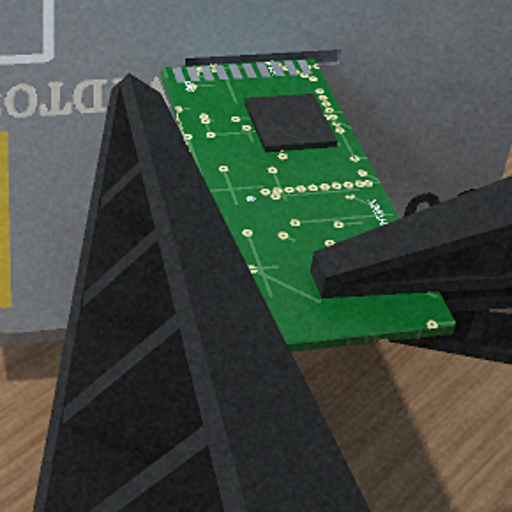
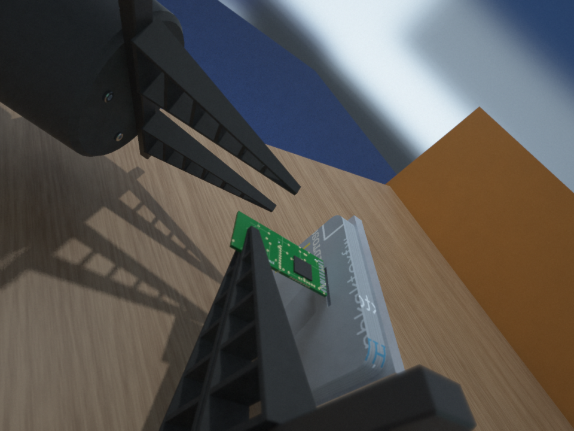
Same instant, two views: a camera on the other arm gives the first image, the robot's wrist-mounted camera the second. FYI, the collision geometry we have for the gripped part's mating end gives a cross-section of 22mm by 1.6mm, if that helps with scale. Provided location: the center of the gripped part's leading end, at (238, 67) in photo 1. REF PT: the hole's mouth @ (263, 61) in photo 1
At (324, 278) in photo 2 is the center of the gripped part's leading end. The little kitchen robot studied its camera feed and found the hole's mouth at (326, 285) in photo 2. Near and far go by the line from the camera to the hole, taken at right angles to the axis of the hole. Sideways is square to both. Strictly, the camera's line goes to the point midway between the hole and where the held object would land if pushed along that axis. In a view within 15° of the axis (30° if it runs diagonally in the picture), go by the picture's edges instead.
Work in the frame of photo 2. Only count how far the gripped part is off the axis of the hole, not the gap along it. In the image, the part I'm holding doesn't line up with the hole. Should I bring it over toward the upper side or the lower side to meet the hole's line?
lower
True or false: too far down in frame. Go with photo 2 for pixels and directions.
False
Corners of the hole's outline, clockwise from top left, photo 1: (185, 58), (341, 49), (339, 63), (184, 73)
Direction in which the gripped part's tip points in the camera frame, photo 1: [-0.21, -0.58, 0.79]
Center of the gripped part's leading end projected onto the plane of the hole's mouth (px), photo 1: (235, 62)
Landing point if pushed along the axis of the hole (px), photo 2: (326, 279)
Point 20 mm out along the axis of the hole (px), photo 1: (303, 145)
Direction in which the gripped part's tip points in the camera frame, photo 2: [0.78, 0.49, 0.39]
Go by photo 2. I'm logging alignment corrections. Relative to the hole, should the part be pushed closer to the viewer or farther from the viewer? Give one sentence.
It should be pushed closer to the viewer.
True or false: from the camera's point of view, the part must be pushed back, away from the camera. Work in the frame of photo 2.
False
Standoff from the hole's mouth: 1.3 mm
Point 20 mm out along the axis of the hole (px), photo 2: (295, 268)
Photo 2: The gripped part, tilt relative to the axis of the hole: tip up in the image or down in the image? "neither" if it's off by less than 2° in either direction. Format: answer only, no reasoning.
neither
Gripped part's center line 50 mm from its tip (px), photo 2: (239, 230)
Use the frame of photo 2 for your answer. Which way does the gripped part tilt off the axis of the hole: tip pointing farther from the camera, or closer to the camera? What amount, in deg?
0.0°
